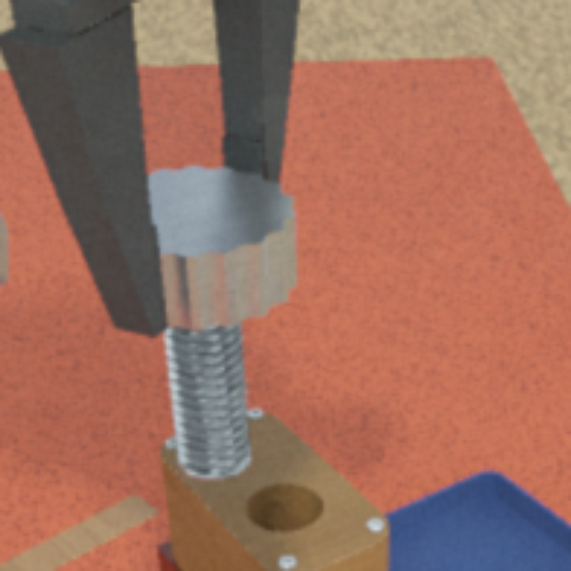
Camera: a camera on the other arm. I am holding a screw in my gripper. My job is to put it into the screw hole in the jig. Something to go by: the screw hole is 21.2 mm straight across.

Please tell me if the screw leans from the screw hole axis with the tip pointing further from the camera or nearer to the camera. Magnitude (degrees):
0 degrees
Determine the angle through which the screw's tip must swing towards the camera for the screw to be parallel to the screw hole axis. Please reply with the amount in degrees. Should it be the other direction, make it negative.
0
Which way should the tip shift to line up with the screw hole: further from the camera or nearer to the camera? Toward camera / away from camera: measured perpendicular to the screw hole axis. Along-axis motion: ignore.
nearer
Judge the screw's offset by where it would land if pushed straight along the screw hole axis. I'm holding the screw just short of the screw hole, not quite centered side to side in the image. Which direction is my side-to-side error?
Leftward.
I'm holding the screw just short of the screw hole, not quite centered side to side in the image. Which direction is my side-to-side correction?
Rightward.
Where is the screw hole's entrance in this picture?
(284, 507)
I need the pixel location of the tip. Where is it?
(214, 460)
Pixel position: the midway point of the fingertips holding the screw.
(200, 279)
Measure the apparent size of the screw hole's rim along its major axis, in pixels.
78 px
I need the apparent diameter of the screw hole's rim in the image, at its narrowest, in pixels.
48 px
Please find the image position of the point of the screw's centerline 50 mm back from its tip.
(200, 294)
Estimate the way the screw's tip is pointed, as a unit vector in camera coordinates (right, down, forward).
[-0.01, 0.76, 0.65]
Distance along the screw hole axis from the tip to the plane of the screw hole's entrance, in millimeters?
10 mm
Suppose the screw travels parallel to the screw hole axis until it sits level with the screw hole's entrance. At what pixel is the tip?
(217, 490)
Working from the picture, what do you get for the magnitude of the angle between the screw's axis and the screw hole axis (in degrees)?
0 degrees
